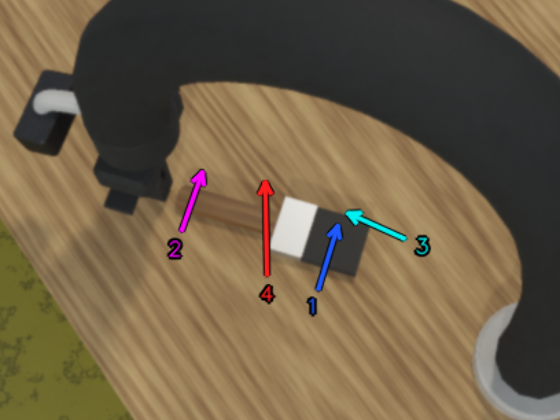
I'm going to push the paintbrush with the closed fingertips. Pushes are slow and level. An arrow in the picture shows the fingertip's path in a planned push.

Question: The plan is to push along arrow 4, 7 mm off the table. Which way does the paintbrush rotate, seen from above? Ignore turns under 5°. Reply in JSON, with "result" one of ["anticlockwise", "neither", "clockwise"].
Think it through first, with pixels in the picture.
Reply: The push goes from (267, 274) to (265, 182).
In the picture, it goes mostly up.
The center of mass is at (285, 227).
The push's line passes left of the center of mass.
Pushing up, left of the center of mass, turns it clockwise.
Answer: {"result": "clockwise"}
